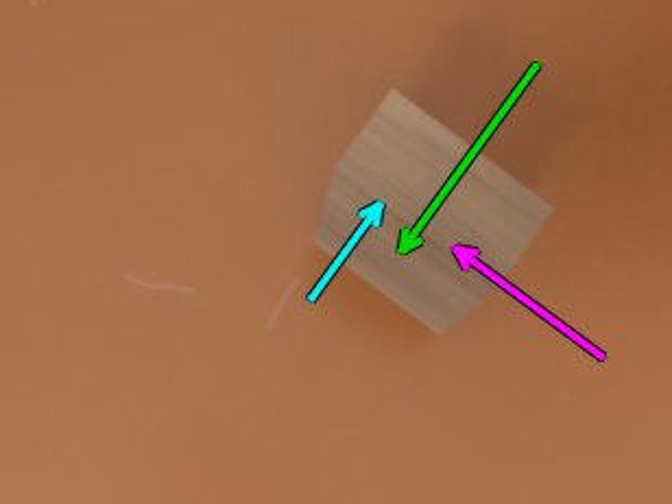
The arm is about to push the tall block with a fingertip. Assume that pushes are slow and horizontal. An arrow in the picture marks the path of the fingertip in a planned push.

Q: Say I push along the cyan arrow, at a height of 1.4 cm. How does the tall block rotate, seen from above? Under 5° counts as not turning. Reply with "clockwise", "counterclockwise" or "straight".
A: clockwise

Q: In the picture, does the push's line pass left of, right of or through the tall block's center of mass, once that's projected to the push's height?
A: Left of it

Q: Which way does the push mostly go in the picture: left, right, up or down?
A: up
